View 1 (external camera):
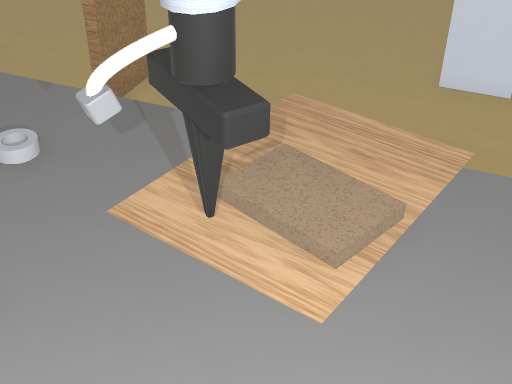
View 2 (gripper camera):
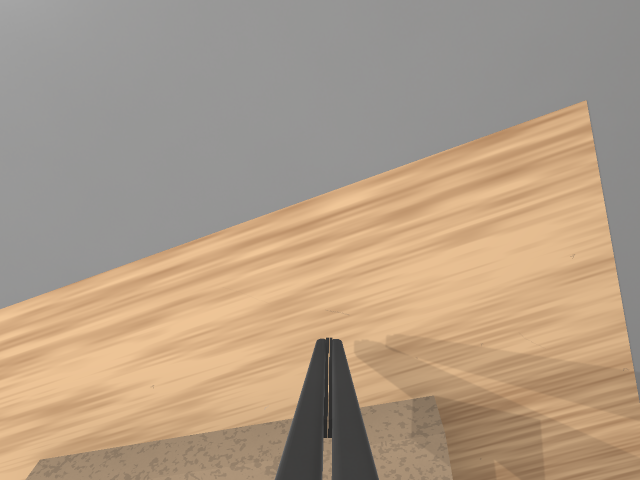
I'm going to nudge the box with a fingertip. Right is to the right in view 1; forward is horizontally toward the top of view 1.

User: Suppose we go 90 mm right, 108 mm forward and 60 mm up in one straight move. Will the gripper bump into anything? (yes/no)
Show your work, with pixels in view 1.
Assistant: Path of the gripper's tip: [209, 215] to [292, 118]
Height above the table: 13 mm to 72 mm
Nothing is in the way.
Answer: no
